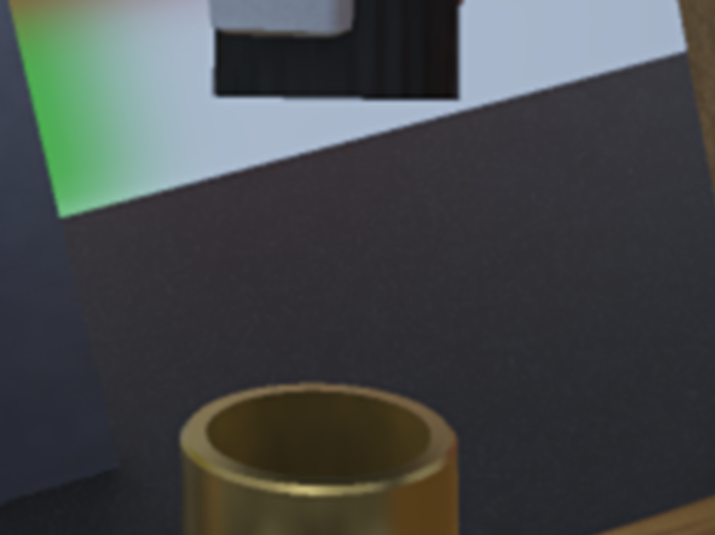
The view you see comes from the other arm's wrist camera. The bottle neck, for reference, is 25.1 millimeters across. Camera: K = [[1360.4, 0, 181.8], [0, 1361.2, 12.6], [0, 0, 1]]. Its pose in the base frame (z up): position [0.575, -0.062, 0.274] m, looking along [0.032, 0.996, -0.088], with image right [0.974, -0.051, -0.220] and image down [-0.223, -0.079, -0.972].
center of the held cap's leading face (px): (334, 99)
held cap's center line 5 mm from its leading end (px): (335, 58)
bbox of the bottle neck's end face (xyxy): [187, 384, 451, 486]
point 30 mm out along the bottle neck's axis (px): (314, 104)
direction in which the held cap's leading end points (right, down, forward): [-0.02, 1.00, -0.06]
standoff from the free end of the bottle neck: 23.9 mm
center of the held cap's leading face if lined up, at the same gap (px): (314, 172)
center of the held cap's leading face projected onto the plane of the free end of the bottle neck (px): (336, 289)
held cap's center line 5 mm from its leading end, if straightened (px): (334, 58)

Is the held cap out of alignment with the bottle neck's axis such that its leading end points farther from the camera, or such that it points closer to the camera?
closer

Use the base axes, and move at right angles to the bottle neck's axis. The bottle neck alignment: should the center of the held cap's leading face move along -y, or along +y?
-y

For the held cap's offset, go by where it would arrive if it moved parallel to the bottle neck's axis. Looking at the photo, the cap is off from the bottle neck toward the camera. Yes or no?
No

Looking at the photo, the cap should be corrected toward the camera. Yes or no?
Yes

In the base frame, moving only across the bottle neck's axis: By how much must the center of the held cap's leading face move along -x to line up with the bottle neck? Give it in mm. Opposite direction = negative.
9.0

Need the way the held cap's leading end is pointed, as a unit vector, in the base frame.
[-0.24, -0.13, -0.96]

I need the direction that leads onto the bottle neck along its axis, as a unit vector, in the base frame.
[-0.20, 0.00, -0.98]

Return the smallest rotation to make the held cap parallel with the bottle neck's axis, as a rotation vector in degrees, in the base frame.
[8, -3, -2]

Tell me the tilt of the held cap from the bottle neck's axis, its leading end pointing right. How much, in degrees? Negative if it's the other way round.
-1
